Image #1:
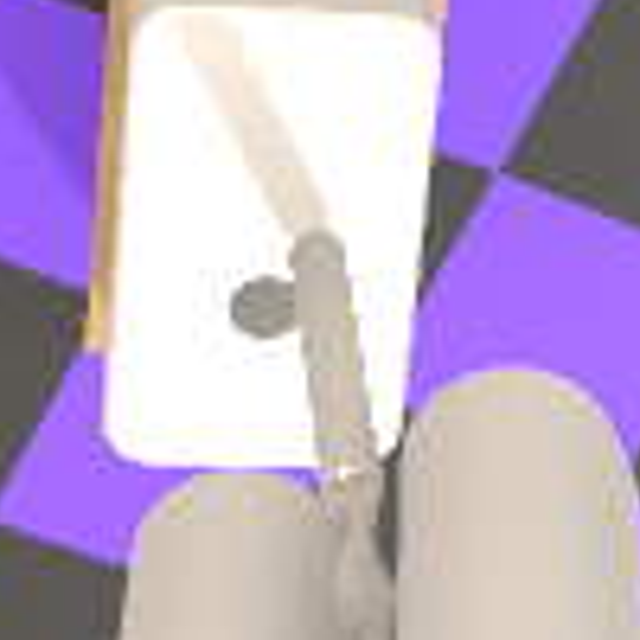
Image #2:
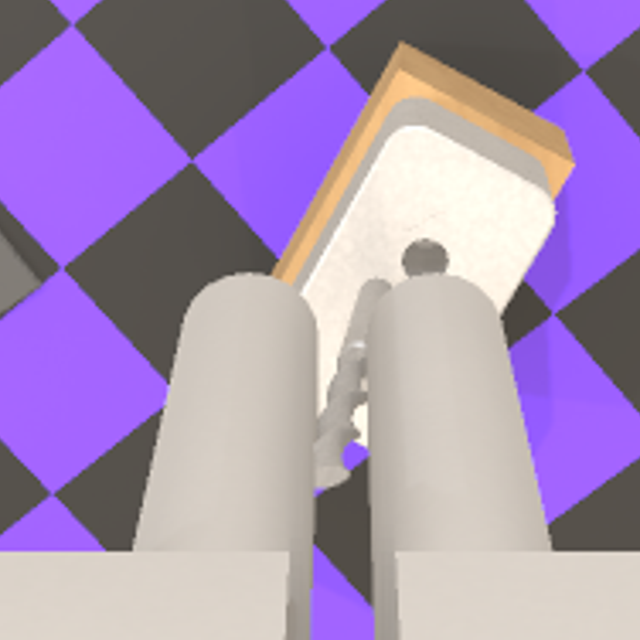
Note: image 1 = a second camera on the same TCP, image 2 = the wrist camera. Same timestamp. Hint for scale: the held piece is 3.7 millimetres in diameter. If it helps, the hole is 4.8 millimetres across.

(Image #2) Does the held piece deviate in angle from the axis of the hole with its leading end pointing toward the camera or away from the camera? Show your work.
Leading end at [376, 294]
50 mm back along its center line: [328, 466]
If it were straight, that would be at [359, 500]
The difference has a component of 32.3 px toward the camera
At about 12.21 px/mm, that's 32.3 / 12.21 = 2.6 mm
Its back end leans asin(2.6 / 50) = 3° that way, so its leading end points away from the camera
Answer: Away

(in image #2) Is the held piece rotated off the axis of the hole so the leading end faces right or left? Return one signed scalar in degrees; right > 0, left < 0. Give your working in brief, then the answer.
Leading end at [376, 294]
50 mm back along its center line: [328, 466]
If it were straight, that would be at [359, 500]
The difference has a component of 32.6 px left
At about 13.25 px/mm, that's 32.6 / 13.25 = 2.5 mm
Its back end leans asin(2.5 / 50) = 3° that way, so its leading end points right
Answer: 3

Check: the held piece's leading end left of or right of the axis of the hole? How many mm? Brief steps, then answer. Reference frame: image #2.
Leading end at [376, 294], hole at [425, 261]
Gap along the axis ≈ 1.3 mm
Pushed straight in, it lands at [377, 290]
Its miss has a component of 46.7 px left
Scale that way ≈ 9.75 px/mm
Offset = 46.7 / 9.75 = 4.8 mm
Answer: 4.8 mm left

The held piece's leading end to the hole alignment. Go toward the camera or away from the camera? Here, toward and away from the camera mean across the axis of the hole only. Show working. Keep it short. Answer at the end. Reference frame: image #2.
Image #2: leading end at [376, 294], hole at [425, 261]
Image #1: leading end at [316, 250], hole at [265, 308]
Let g be the gap along the axis, d the offset away from image #2's camera, and s the offset to the right in image #2
s ≈ -4.8 mm
In image #2 it looks 3.4 mm out along the axis: 0.29 g + 0.95 d + 0.04 s = 3.4
In image #1 it looks -3.4 mm out along the axis: 0.56 g - 0.77 d + 0.3 s = -3.4
Solving: g = 1.2 mm, d = 3.4 mm
Answer: Toward

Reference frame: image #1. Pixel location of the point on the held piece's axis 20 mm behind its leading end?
[347, 454]

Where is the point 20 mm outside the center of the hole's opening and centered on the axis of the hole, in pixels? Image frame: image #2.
[425, 325]

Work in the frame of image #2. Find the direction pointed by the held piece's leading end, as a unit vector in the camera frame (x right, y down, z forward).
[0.09, -0.22, 0.97]

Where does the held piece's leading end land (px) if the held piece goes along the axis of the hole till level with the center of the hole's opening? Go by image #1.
[316, 239]
